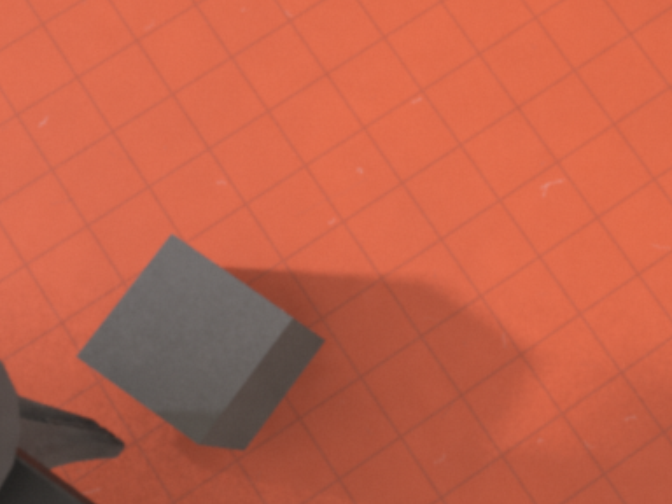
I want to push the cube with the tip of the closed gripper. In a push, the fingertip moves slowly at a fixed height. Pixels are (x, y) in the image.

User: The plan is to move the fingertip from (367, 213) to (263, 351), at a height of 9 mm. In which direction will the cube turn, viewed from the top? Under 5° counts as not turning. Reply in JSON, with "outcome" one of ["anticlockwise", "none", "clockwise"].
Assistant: {"outcome": "clockwise"}
